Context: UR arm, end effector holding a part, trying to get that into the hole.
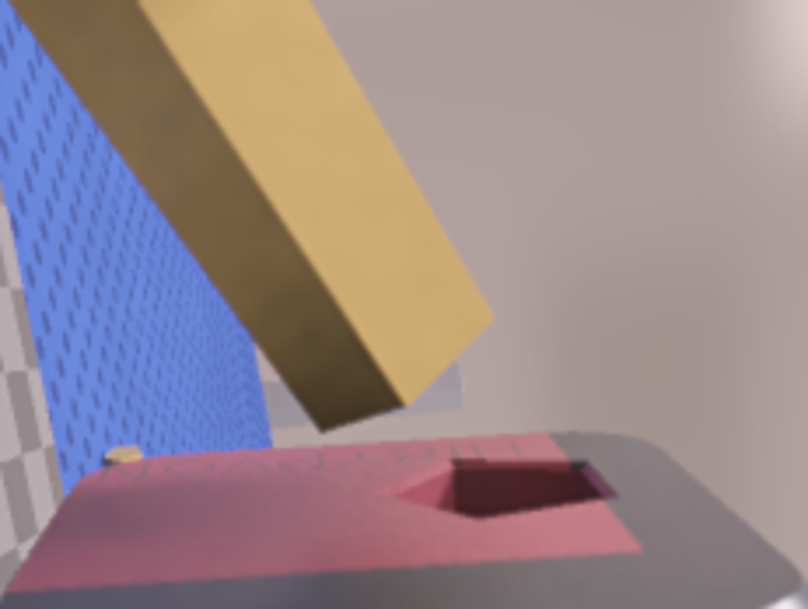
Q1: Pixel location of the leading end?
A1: [404, 365]
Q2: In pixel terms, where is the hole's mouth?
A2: [501, 484]
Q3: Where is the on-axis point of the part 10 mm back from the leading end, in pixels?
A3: [295, 199]
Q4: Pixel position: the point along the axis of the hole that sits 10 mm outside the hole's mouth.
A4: [500, 299]
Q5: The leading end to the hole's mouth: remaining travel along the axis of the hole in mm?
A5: 7.0 mm
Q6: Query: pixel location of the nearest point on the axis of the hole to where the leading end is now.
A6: [501, 358]
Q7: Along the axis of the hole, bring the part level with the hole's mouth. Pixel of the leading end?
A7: [409, 493]
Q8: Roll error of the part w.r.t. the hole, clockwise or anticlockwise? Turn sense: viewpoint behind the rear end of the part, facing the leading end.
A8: Anticlockwise
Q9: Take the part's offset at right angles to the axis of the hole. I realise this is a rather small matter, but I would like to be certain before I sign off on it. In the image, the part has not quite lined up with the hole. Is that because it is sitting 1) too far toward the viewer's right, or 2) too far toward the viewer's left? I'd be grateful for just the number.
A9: 2
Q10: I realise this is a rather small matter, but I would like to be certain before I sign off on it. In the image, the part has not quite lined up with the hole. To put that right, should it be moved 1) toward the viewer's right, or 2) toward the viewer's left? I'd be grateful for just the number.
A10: 1
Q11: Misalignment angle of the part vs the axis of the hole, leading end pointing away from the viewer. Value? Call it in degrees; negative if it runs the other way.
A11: 12
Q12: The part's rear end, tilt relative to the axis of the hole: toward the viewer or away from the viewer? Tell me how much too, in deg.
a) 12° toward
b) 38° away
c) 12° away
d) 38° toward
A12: a
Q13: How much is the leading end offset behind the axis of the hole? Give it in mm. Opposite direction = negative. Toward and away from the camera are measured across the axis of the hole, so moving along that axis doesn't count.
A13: -1.3
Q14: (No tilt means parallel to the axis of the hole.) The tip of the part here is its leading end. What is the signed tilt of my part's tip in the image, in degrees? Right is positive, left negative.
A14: 30°
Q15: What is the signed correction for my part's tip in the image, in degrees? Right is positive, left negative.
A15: -30°
